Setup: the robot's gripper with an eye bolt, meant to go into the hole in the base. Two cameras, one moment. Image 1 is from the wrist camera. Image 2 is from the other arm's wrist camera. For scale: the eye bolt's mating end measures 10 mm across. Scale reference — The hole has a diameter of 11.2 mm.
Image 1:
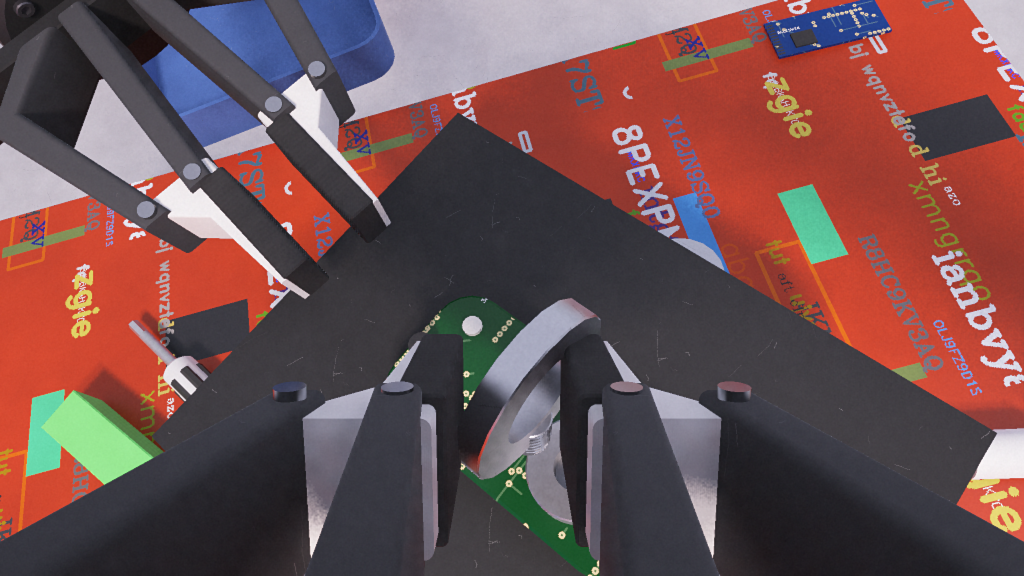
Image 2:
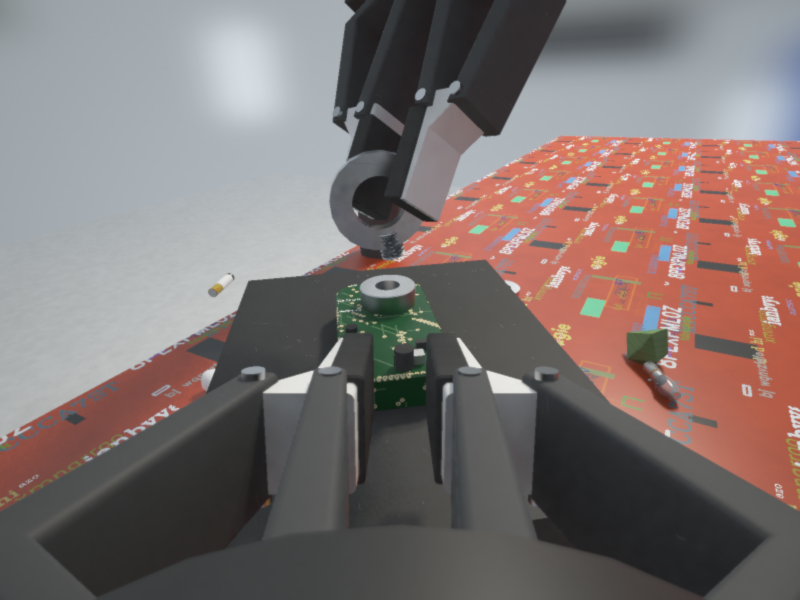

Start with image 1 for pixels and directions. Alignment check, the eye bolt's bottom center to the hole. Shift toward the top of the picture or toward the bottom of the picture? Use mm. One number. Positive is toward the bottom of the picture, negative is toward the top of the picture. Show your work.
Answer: Bottom at (528, 435), hole at (576, 467)
Gap along the axis ≈ 17.6 mm
Pushed straight in, it lands at (537, 449)
Its miss has a component of 19.1 px toward the top of the picture
Scale that way ≈ 4.16 px/mm
Offset = 19.1 / 4.16 = 4.6 mm
Answer: 4.6
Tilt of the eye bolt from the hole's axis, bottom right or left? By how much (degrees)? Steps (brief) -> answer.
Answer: Bottom at (528, 435)
30 mm back along its center line: (531, 374)
If it were straight, that would be at (509, 401)
The difference has a component of 22.3 px right
At about 5.39 px/mm, that's 22.3 / 5.39 = 4.1 mm
Its upper end leans asin(4.1 / 30) = 8° that way, so its bottom points left
Answer: Left, 8 degrees
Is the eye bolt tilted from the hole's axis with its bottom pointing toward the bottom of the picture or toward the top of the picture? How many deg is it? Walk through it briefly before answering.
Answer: Bottom at (528, 435)
30 mm back along its center line: (531, 374)
If it were straight, that would be at (509, 401)
The difference has a component of 26.6 px toward the top of the picture
At about 5.29 px/mm, that's 26.6 / 5.29 = 5.0 mm
Its upper end leans asin(5.0 / 30) = 10° that way, so its bottom points toward the bottom of the picture
Answer: Down, 10 degrees
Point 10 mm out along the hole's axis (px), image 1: (574, 460)
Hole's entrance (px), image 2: (387, 285)
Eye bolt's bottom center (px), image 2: (394, 255)
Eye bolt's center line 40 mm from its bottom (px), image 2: (366, 159)
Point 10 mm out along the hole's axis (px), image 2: (386, 264)
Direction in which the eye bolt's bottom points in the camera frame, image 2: [0.25, 0.86, 0.44]
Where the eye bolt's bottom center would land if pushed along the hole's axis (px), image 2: (395, 294)
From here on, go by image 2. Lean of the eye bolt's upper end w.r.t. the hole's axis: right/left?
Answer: Left
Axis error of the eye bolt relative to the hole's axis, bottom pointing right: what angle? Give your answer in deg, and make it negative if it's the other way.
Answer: 12
